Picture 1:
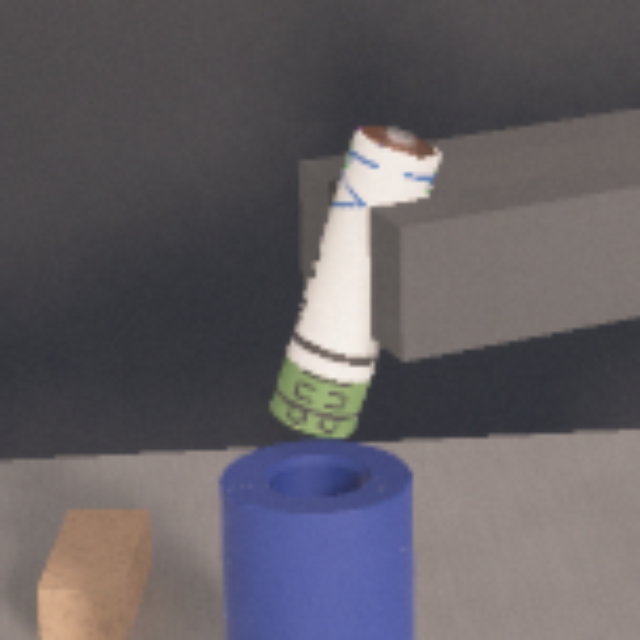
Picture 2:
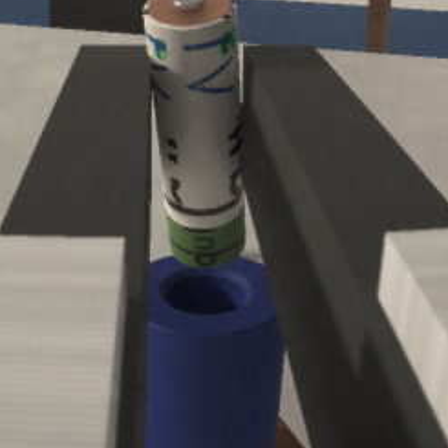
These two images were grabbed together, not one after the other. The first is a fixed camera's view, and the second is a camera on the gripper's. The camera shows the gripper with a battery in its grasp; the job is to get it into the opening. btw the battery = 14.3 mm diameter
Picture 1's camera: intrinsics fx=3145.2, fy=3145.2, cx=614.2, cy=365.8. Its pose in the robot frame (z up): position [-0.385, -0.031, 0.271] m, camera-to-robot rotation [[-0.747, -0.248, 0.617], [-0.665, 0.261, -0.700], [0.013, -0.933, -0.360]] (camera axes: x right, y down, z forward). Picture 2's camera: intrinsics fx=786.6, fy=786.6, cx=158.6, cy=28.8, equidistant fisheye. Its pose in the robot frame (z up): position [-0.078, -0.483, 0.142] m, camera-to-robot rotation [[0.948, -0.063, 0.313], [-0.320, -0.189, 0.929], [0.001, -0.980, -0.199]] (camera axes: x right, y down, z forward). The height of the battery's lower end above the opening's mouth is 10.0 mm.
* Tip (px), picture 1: (311, 420)
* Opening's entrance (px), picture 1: (316, 475)
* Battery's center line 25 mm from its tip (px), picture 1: (354, 282)
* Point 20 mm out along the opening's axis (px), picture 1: (313, 364)
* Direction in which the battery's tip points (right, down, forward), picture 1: [-0.31, 0.91, 0.28]
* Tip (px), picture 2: (207, 242)
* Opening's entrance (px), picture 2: (205, 289)
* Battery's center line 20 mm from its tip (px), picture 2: (201, 159)
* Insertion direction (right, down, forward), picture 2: [0.00, 0.98, 0.20]
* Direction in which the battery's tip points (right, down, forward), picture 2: [0.09, 0.88, 0.48]
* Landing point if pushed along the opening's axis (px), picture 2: (206, 288)
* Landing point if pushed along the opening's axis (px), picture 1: (312, 476)

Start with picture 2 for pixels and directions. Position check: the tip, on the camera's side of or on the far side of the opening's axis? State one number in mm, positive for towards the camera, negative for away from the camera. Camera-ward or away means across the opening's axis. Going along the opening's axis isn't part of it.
-1

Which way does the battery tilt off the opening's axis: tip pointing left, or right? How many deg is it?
4° right

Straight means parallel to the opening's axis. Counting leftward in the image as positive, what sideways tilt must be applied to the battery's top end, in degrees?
-4°

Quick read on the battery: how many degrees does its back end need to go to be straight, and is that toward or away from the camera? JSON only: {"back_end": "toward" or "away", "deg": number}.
{"back_end": "away", "deg": 17}

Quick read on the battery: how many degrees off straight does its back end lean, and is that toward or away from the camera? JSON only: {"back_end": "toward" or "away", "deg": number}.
{"back_end": "toward", "deg": 17}
